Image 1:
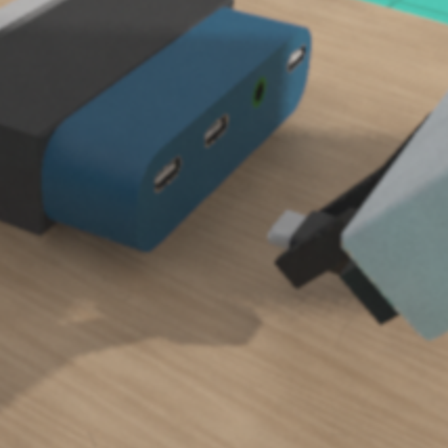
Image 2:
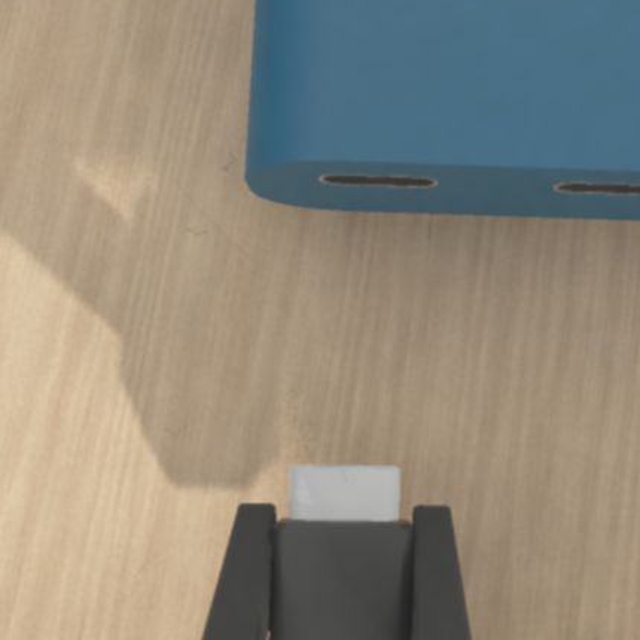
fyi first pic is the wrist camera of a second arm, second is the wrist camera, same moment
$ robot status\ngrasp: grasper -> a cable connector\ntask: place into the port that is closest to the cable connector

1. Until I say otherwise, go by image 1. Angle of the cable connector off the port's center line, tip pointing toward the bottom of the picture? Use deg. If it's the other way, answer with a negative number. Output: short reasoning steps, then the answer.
Tip at (277, 226)
10 mm back along its center line: (312, 237)
If it were straight, that would be at (312, 237)
The difference has a component of 0.3 px toward the top of the picture
At about 3.78 px/mm, that's 0.3 / 3.78 = 0.1 mm
Its rear end leans asin(0.1 / 10) = 1° that way, so its tip points toward the bottom of the picture
Answer: 1
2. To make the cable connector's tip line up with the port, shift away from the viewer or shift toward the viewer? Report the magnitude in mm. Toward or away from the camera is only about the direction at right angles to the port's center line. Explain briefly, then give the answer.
Image 1: tip at (277, 226), port at (167, 174)
Image 2: tip at (345, 465), port at (378, 180)
Let g be the gap along the axis, d the offset away from image 1's camera, and s the offset downward in image 1
s ≈ 4.4 mm
In image 1 it looks 32.5 mm out along the axis: 0.91 g + 0.4 d = 32.5
In image 2 it looks -2.9 mm across the axis (right is positive): 0.83 d - 0.56 s = -2.9
Solving: g = 35.9 mm, d = -0.5 mm
Answer: 0.5 mm away
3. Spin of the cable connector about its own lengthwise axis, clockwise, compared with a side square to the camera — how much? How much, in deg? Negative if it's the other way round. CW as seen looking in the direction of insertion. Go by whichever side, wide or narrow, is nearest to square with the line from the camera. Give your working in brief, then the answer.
Across its tip, its midline runs from (276, 234) to (278, 219)
Square to the camera, that would run from (274, 235) to (280, 218)
So it's rolled about 35° anticlockwise
Answer: -35
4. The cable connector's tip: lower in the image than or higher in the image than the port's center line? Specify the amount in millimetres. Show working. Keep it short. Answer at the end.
Tip at (277, 226), port at (167, 174)
Gap along the axis ≈ 35.7 mm
Pushed straight in, it lands at (162, 188)
Its miss has a component of 15.7 px toward the bottom of the picture
Scale that way ≈ 3.55 px/mm
Offset = 15.7 / 3.55 = 4.4 mm
Answer: 4.4 mm lower
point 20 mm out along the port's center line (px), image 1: (231, 194)
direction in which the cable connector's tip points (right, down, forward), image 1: [-0.87, -0.29, 0.39]
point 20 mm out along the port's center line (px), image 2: (372, 337)
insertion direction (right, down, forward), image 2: [0.03, -0.98, 0.21]
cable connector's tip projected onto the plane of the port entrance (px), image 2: (356, 185)
